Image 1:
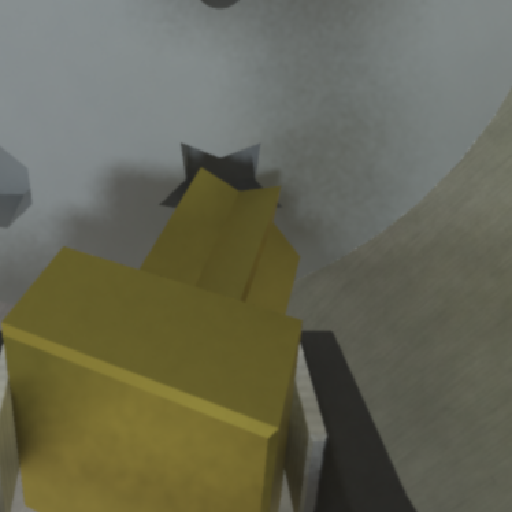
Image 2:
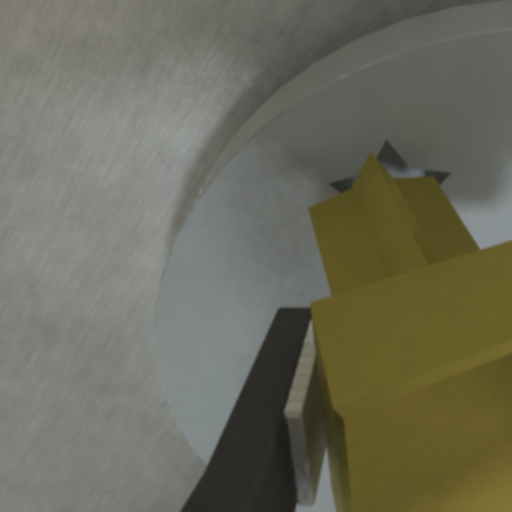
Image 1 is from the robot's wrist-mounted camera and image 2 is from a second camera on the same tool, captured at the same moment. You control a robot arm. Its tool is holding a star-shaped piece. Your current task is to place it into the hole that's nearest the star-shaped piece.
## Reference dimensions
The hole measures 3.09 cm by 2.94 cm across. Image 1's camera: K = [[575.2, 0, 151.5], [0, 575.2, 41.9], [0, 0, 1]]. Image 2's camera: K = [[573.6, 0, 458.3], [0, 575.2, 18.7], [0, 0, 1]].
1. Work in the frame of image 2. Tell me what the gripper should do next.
Swing the star-shaped piece's back end 18 deg to the left and 2 deg further from the camera, pivoting on its tip. Turn it 2 deg anticlockwise, as seen from its back end. Shift the star-shaped piece 4 mm to the right and 3 mm further from the camera. Then guide it straight in.
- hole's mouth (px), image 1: (220, 189)
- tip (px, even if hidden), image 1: (238, 219)
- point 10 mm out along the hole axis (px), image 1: (221, 214)
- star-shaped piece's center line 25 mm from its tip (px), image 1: (205, 294)
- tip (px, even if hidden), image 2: (372, 205)
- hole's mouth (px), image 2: (391, 194)
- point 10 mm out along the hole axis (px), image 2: (390, 221)
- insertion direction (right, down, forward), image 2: [-0.09, -0.35, 0.93]
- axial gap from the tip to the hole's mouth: 8 mm
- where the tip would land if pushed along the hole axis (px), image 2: (374, 185)
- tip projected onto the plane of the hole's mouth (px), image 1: (236, 199)
